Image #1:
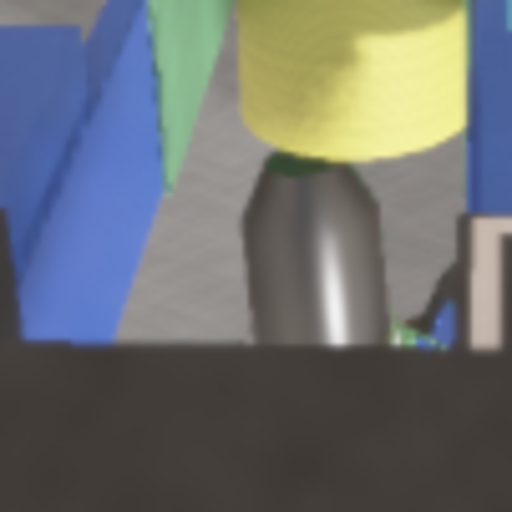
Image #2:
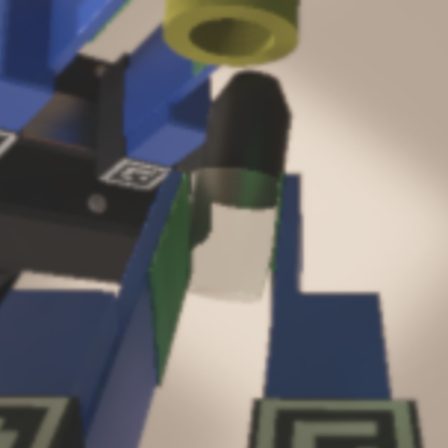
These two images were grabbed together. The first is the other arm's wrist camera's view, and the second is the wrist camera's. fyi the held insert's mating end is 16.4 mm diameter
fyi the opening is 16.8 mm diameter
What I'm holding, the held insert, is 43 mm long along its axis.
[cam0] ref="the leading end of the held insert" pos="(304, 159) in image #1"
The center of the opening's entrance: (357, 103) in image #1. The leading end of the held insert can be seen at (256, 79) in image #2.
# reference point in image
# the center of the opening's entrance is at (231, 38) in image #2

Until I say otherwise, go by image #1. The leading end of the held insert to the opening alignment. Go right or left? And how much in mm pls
6.3 mm right
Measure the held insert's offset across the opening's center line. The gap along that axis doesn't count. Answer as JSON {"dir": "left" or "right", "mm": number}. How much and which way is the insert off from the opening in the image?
{"dir": "left", "mm": 6.3}
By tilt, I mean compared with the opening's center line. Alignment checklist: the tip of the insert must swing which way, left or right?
right
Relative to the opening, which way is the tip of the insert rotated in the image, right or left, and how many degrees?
Left, 4 degrees
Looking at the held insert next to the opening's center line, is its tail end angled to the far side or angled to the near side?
near side
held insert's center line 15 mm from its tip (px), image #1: (316, 278)
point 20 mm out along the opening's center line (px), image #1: (361, 257)
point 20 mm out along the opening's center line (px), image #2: (227, 133)
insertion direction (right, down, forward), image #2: [0.01, -0.94, 0.34]
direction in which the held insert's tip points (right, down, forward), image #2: [0.12, -0.94, 0.31]
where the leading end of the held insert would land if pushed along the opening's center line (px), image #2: (257, 47)
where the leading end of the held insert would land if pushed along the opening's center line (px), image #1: (303, 103)
